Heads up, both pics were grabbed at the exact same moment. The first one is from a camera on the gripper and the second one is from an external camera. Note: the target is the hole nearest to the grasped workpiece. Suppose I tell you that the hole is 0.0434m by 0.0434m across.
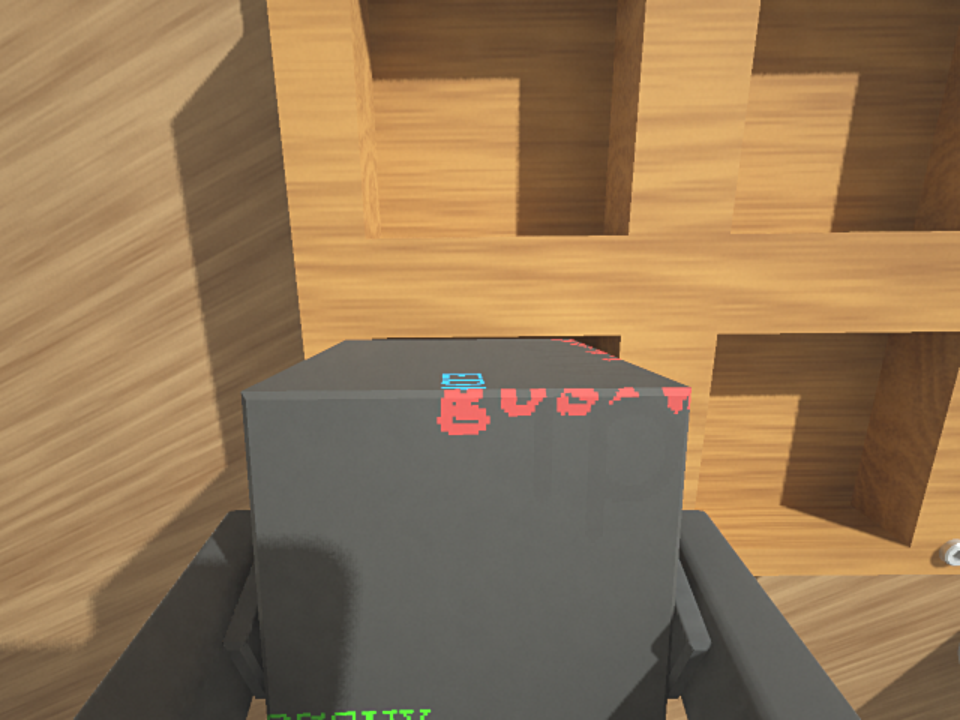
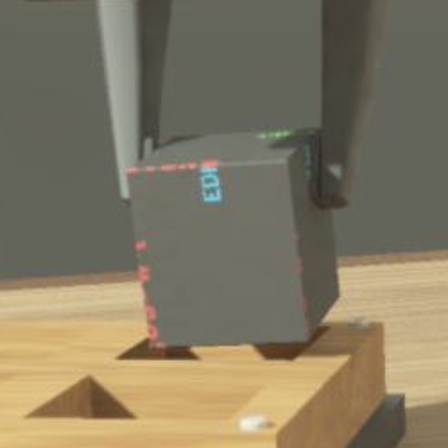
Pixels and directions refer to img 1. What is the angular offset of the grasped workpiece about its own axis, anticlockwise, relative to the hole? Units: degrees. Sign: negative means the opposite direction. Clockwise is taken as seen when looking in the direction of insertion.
-0.8

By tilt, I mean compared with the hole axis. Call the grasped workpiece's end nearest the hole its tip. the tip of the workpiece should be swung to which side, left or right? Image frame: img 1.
right

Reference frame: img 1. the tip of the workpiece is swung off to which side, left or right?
left

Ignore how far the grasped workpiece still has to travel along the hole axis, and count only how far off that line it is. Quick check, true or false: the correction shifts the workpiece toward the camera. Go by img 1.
False

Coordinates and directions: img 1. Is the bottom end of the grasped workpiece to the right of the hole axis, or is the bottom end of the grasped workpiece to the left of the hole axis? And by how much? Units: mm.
left, 6.5 mm

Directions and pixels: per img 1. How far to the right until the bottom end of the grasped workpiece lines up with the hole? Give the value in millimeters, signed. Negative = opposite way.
6.5

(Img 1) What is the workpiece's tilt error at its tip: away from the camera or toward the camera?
The tip is off by 6.2° away from the camera.

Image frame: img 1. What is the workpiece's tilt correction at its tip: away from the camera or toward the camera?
The tip needs 6.2° toward the camera.

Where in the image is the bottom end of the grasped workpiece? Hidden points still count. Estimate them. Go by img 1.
(459, 446)

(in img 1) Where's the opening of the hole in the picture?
(495, 450)

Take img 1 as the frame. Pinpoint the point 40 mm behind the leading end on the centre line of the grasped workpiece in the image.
(469, 582)

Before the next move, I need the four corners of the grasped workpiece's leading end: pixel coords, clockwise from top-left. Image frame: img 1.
(349, 343), (566, 342), (559, 541), (358, 545)

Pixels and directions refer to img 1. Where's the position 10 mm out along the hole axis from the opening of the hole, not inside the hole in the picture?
(498, 476)

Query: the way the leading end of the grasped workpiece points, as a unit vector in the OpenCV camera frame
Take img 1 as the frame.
[-0.04, -0.17, 0.99]

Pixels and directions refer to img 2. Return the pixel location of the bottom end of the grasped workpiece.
(248, 323)

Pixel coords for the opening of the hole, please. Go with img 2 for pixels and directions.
(225, 342)

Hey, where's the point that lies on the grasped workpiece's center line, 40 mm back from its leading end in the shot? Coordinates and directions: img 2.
(228, 157)

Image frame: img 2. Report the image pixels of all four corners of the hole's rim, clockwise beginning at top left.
(112, 359), (164, 325), (331, 326), (294, 360)

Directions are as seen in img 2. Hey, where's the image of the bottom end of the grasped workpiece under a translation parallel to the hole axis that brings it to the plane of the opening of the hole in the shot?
(249, 345)

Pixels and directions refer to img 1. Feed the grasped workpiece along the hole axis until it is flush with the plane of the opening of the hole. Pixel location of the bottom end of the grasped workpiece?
(459, 434)

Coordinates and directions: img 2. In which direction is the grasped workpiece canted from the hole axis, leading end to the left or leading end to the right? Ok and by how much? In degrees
right, 4.1°

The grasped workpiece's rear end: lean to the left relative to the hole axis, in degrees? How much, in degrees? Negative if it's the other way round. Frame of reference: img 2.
4.1
